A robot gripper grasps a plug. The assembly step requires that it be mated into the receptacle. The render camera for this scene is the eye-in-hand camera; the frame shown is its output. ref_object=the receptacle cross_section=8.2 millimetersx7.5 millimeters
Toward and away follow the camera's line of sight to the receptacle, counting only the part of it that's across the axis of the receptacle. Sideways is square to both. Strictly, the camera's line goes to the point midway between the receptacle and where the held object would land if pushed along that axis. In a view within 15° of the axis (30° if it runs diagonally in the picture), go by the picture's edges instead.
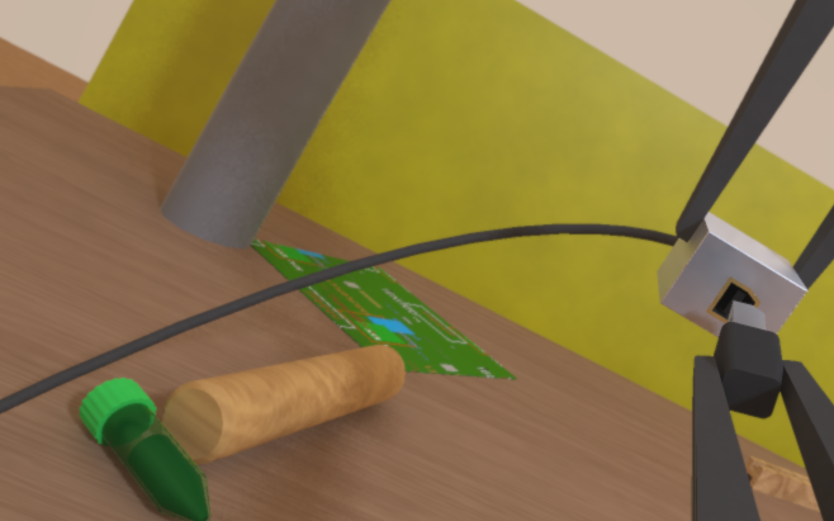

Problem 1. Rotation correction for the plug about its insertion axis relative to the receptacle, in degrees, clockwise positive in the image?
+19
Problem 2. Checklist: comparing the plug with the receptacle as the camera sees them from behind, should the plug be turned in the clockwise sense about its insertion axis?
Yes
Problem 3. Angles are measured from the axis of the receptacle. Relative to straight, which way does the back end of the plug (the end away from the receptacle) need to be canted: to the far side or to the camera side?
Camera side
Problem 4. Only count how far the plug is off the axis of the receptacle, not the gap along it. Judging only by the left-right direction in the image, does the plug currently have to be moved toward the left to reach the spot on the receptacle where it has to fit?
Yes
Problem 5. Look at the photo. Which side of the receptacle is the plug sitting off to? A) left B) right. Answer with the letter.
B
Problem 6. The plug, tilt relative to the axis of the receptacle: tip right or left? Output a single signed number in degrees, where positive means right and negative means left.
8
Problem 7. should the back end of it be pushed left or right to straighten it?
right
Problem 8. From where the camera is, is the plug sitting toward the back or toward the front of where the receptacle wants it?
back
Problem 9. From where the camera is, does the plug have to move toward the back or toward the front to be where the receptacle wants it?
front
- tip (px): (744, 319)
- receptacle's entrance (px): (735, 304)
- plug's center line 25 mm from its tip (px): (747, 380)
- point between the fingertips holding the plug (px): (745, 368)
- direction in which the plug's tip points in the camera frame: [0.15, -0.32, 0.94]
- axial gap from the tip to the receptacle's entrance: 6.7 mm
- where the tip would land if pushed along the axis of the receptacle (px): (740, 308)
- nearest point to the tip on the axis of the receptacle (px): (739, 315)
